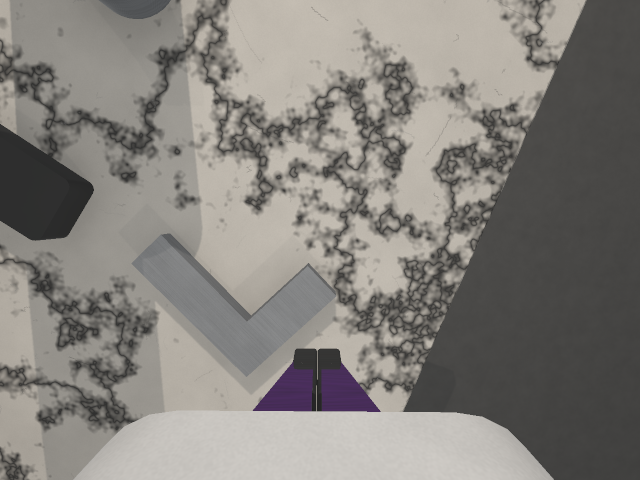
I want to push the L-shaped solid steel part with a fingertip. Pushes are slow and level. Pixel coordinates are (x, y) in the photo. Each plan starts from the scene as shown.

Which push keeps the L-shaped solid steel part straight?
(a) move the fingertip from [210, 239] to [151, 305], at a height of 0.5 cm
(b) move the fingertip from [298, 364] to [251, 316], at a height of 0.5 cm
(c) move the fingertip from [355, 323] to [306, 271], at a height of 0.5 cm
(b)
